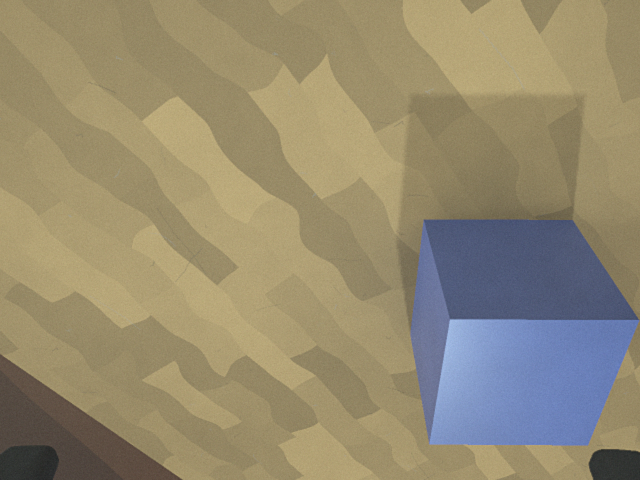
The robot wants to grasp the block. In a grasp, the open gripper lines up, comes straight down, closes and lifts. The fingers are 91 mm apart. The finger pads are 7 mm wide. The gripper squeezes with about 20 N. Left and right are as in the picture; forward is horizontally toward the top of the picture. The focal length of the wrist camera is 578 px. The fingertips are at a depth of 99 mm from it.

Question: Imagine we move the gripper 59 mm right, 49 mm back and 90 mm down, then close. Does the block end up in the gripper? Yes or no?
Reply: Yes
